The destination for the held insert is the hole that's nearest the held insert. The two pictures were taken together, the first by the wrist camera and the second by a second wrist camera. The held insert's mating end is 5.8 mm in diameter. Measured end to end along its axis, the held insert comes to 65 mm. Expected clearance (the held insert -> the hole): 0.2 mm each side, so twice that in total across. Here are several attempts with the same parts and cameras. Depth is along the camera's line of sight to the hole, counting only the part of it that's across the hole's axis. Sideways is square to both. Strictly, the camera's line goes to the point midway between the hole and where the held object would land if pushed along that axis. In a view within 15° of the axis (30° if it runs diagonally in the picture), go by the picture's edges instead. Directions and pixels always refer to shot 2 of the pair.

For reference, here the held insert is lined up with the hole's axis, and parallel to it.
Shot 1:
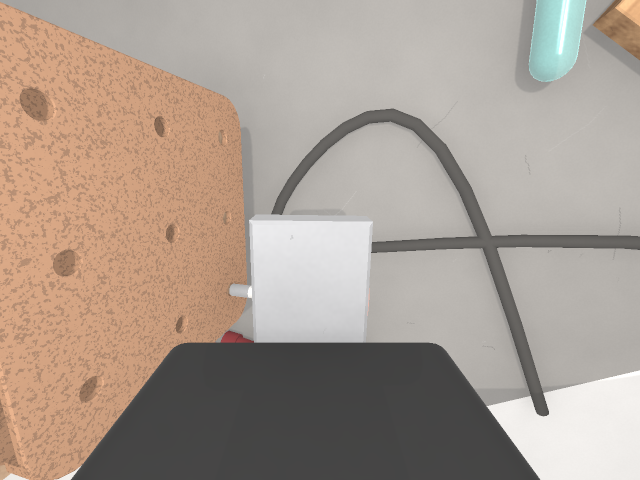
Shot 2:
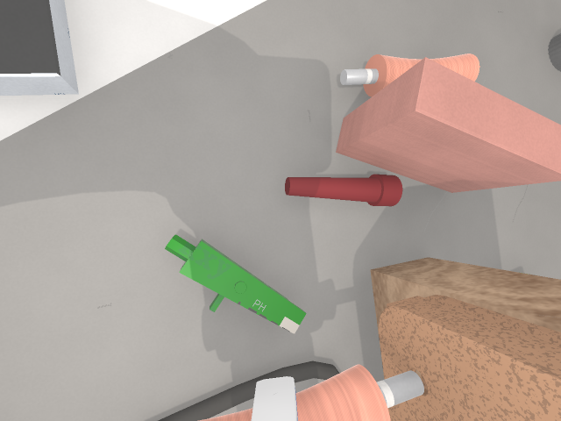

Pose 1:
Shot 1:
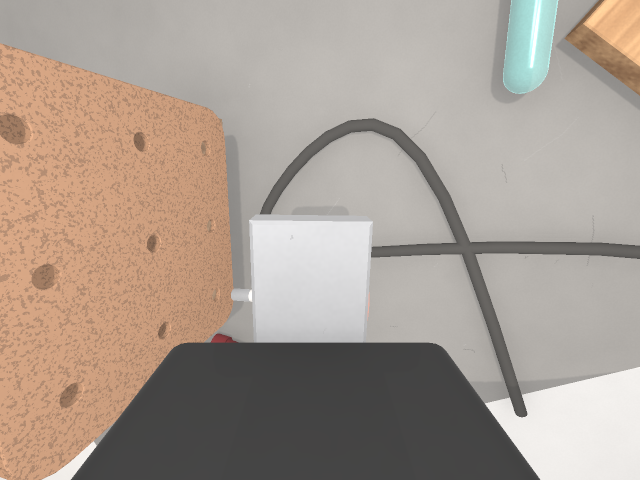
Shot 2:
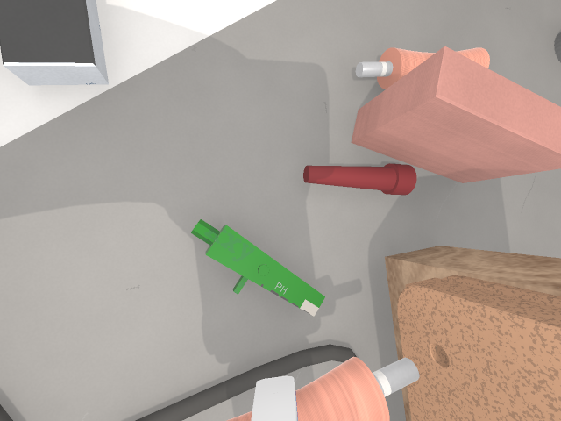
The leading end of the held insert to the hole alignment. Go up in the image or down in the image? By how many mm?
up, 0.7 mm

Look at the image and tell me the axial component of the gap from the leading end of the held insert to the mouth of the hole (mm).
9.6 mm
